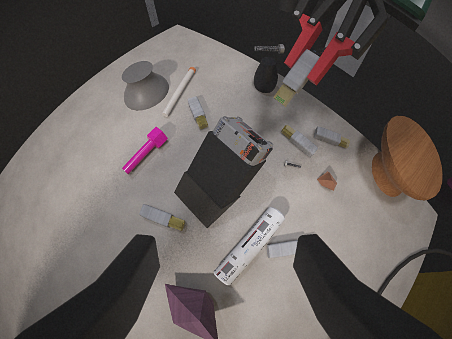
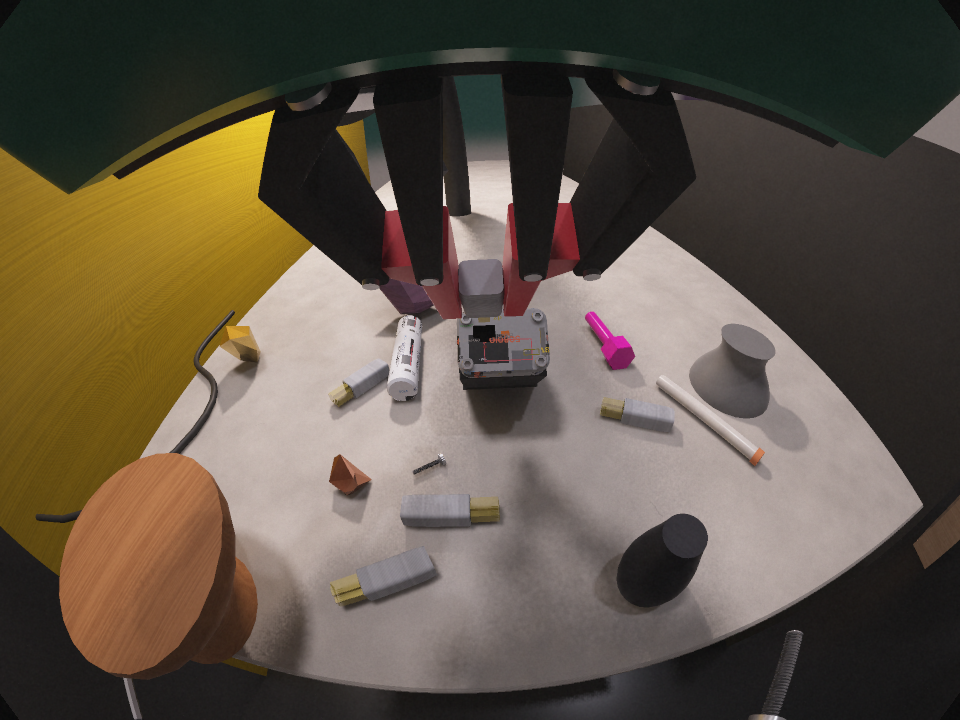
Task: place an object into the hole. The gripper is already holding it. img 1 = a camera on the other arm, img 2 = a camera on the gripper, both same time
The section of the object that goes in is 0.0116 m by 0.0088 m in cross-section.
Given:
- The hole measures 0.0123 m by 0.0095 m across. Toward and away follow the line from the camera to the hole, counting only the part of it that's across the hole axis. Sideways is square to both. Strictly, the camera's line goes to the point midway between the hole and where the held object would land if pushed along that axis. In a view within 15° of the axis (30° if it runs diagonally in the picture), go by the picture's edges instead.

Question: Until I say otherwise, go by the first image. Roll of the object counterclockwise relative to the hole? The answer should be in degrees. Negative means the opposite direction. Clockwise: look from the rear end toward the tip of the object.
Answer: 0
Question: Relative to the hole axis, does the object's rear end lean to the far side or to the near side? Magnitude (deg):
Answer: 5 degrees to the far side
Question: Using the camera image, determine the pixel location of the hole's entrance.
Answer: [254, 139]
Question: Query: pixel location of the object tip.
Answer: [279, 102]
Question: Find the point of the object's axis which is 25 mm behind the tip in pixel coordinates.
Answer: [296, 78]
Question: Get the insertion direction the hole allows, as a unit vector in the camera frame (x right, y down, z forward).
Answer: [-0.48, 0.73, 0.48]
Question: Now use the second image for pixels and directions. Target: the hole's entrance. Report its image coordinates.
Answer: [484, 331]
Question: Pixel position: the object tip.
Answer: [483, 310]
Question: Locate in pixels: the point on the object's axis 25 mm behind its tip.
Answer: [482, 296]
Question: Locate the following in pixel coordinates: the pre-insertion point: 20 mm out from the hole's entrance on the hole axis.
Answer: [483, 321]
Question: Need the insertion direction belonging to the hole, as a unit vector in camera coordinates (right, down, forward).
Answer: [0.02, 0.17, 0.99]
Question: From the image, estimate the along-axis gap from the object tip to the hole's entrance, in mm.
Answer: 39.4
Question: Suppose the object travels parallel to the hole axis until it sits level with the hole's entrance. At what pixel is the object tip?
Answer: [484, 331]
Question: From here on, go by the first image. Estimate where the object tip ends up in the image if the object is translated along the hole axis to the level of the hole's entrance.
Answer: [254, 139]
